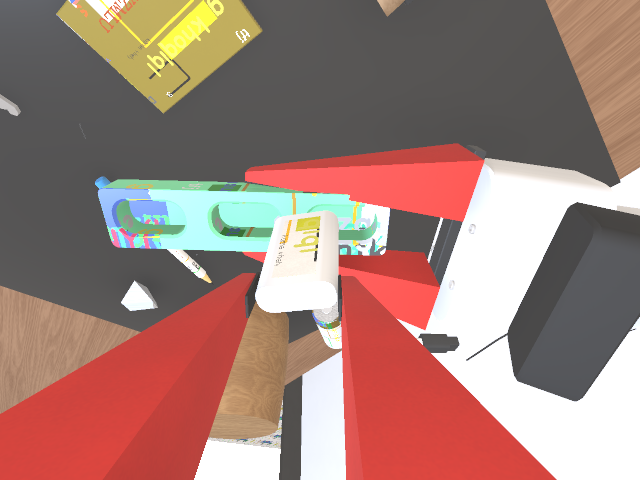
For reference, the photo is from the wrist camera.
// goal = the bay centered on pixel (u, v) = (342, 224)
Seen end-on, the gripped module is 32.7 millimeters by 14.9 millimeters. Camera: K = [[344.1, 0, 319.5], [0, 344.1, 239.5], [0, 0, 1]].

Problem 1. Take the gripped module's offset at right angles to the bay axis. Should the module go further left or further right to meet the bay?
right

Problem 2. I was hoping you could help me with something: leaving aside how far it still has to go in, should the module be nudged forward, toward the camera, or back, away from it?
back

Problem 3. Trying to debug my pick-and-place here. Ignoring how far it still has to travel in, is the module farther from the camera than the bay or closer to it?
Closer

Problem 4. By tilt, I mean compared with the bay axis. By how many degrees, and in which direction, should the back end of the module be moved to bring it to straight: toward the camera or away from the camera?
10°, toward the camera

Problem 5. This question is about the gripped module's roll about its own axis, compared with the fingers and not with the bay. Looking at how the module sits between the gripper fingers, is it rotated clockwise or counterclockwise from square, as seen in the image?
Counterclockwise

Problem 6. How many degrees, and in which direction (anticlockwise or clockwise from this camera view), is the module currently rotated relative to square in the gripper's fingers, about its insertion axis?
11°, anticlockwise

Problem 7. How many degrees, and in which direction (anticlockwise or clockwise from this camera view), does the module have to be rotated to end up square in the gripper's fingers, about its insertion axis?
11°, clockwise

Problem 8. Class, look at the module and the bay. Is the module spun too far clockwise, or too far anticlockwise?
anticlockwise

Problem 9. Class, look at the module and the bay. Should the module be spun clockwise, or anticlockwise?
clockwise
